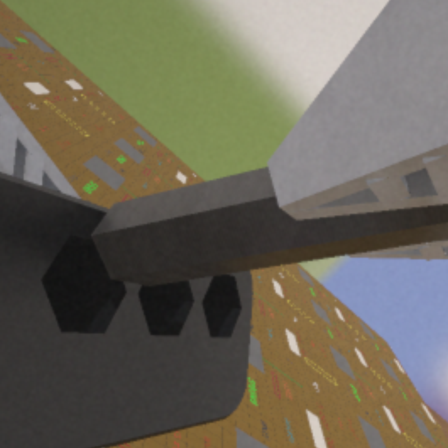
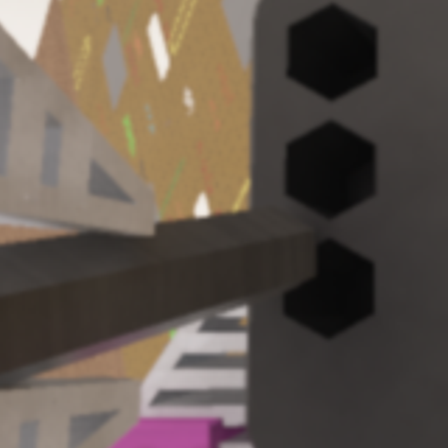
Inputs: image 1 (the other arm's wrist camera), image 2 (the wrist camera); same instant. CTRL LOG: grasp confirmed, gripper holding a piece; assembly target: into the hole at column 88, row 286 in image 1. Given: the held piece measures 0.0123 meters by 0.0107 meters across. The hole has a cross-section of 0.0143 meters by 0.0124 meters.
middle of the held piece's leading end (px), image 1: (132, 245)
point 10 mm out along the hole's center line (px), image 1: (155, 288)
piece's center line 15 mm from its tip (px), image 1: (215, 229)
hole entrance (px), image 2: (329, 288)
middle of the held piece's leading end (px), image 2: (276, 250)
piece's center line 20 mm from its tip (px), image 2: (184, 272)
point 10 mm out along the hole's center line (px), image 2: (301, 285)
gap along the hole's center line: 2 mm
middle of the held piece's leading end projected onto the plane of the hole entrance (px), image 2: (281, 252)
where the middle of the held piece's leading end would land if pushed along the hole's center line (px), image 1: (120, 245)
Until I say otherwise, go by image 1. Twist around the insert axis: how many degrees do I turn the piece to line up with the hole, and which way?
3°, counterclockwise
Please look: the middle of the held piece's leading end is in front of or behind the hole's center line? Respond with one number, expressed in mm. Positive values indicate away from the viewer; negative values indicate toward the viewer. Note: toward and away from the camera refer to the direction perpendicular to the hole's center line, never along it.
6
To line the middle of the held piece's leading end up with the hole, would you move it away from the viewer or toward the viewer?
toward
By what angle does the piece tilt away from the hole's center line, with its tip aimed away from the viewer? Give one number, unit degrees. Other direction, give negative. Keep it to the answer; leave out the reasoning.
11
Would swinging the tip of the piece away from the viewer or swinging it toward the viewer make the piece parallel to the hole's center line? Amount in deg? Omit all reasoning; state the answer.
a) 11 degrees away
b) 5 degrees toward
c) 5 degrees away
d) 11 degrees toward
d
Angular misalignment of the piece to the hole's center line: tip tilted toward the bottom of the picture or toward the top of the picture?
down
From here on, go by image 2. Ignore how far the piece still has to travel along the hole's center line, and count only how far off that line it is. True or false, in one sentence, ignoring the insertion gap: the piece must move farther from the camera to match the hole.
False, it must not move farther from the camera.
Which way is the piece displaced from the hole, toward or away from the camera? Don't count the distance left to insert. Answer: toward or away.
away
